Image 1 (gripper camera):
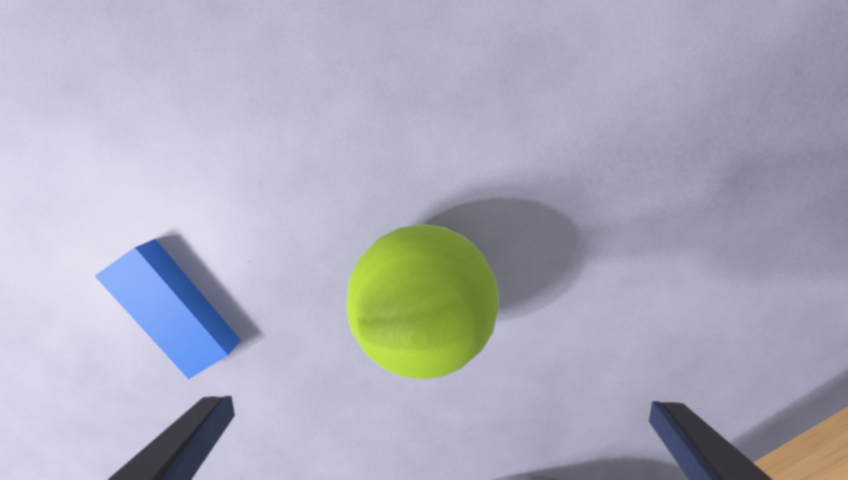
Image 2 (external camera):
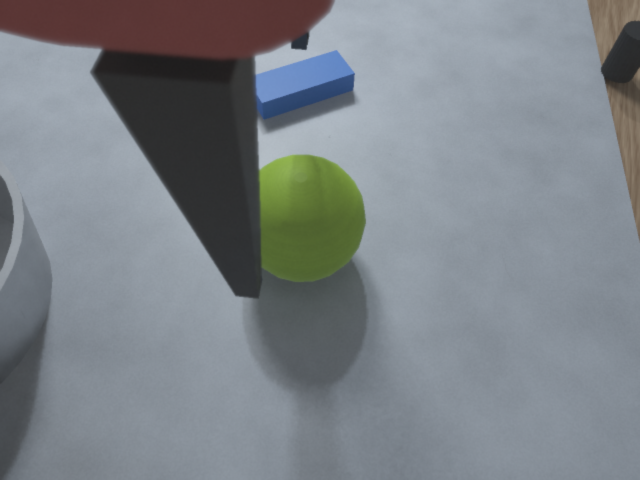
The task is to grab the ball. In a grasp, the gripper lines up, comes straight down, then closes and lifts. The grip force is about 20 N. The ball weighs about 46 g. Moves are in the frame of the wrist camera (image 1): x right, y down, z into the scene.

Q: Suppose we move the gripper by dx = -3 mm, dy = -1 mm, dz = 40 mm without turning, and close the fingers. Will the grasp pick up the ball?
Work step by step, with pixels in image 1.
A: Open fingertips: [279, 354] and [575, 357]
Their height above the table: 36 mm
Way in: clear.
The fingers overlap it by 13 mm from their tips.
They meet a corner or a slope.
That's too steep for friction to hold.
Answer: No.
